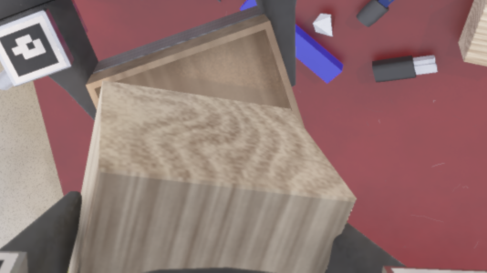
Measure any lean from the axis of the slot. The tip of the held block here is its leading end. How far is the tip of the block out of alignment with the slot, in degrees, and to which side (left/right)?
7.3 degrees, left

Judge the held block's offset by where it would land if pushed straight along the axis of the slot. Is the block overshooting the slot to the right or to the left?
left

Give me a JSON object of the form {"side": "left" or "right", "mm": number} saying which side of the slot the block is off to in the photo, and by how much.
{"side": "left", "mm": 8}

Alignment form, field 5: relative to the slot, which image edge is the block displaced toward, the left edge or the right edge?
Left edge

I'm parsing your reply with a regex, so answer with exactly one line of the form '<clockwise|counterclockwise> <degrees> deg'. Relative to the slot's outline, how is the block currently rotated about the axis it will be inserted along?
clockwise 32.7 deg

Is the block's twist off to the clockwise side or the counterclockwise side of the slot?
clockwise

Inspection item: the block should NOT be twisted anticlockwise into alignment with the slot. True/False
False

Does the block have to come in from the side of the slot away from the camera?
Yes

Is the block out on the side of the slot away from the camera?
Yes

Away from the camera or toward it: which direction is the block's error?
Away from the camera.

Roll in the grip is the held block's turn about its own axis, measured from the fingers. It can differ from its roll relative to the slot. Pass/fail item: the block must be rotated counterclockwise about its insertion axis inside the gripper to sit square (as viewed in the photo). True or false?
True

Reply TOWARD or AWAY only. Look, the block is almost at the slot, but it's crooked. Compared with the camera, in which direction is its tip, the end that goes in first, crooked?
TOWARD

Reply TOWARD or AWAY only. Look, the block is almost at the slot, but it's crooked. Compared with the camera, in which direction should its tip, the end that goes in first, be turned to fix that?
AWAY

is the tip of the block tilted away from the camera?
no
